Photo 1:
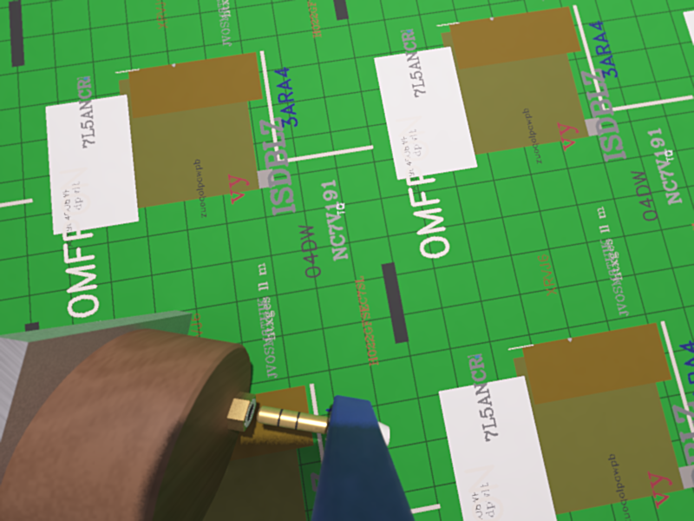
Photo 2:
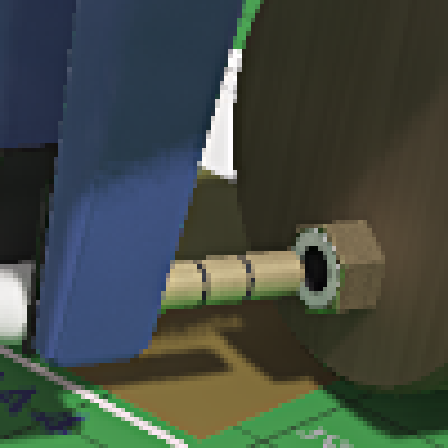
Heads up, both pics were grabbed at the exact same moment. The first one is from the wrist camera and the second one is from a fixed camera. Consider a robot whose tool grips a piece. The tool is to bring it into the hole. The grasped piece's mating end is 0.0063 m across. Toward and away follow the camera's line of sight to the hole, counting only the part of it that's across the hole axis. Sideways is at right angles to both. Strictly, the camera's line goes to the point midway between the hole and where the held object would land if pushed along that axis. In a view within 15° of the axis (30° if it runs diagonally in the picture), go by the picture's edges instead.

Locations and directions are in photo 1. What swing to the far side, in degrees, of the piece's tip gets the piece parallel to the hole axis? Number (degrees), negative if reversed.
0
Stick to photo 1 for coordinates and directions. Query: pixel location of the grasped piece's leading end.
(258, 413)
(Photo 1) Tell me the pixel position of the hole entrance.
(250, 412)
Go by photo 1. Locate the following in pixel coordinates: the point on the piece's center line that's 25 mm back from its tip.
(316, 423)
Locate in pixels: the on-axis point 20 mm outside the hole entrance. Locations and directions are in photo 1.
(296, 420)
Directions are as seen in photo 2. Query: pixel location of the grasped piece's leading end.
(294, 271)
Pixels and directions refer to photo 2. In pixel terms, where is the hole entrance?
(314, 269)
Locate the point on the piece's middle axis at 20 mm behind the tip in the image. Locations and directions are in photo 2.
(174, 285)
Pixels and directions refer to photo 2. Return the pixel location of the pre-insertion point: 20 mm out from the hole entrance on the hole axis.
(195, 283)
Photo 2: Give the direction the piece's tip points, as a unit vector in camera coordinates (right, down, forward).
[0.85, -0.08, 0.51]
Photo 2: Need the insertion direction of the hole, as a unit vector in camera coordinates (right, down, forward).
[0.85, -0.08, 0.51]
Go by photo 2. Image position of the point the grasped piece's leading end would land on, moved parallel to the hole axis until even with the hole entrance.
(314, 269)
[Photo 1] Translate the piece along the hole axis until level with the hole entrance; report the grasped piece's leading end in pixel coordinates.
(250, 412)
